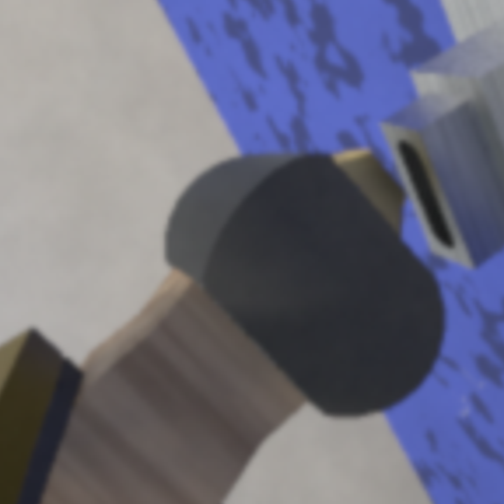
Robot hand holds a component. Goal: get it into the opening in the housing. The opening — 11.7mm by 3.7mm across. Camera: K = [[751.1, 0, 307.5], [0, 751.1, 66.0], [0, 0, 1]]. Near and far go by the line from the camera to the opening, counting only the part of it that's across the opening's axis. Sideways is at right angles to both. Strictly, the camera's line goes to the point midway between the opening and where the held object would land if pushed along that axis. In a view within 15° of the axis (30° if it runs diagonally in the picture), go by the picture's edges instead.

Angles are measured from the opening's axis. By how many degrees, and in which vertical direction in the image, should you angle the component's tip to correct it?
13.3° down
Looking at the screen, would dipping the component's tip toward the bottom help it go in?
Yes
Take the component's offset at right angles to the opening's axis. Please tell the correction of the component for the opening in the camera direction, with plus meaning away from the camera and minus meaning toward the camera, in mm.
-2 mm
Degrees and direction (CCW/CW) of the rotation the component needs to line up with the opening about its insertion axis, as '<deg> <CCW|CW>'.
10.2 CW
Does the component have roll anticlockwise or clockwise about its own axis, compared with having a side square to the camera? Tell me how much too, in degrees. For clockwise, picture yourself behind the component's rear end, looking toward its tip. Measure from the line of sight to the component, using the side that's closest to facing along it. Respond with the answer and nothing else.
20.4 degrees clockwise
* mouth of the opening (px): (426, 195)
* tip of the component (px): (385, 171)
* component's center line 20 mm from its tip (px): (234, 337)
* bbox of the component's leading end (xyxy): [362, 148, 408, 194]
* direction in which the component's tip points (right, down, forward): [0.67, -0.65, 0.35]
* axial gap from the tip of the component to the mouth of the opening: 1 mm
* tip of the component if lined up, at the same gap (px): (414, 202)
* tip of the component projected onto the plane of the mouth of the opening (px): (396, 164)
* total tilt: 14.0 degrees
